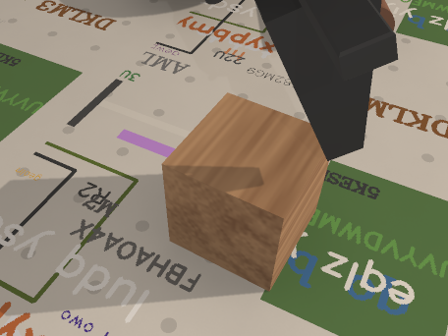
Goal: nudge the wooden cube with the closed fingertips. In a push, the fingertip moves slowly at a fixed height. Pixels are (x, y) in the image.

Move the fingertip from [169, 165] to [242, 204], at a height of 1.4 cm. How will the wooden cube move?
It slides along with almost no turn.
